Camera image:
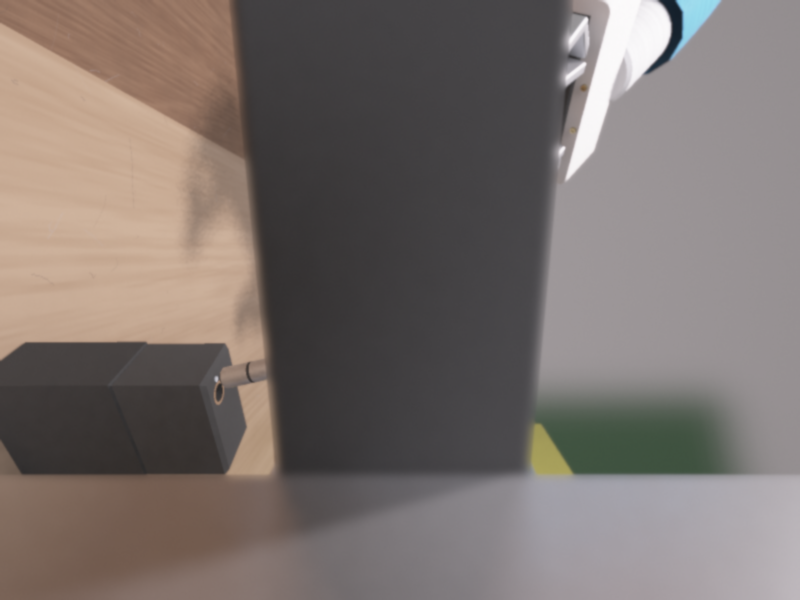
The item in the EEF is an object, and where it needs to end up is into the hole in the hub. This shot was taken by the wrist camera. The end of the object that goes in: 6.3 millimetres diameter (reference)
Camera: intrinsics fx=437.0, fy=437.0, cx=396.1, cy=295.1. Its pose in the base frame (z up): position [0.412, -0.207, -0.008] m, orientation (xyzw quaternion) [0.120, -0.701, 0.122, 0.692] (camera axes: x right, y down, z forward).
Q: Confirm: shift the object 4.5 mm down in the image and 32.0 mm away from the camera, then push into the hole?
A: No. Tilt the object's rear end 11 deg down in the image and 10 deg away from the camera, pivoting on its tip. Then make that move, and push it straight in.

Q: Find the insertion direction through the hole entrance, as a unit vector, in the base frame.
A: [0.00, 0.00, -1.00]

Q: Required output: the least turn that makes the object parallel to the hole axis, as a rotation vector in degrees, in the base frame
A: [-10, -12, 0]

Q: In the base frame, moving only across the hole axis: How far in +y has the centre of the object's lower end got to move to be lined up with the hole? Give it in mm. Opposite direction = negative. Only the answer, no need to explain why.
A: 0.0
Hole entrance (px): [219, 392]
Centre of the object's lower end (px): [223, 378]
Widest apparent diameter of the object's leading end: 15 px
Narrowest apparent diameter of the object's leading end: 8 px
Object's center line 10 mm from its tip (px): [254, 371]
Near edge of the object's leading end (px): [219, 378]
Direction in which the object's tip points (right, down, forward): [-0.96, 0.23, 0.15]
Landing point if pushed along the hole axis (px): [176, 378]
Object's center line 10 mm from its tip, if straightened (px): [257, 378]
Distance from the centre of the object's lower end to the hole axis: 32.3 mm
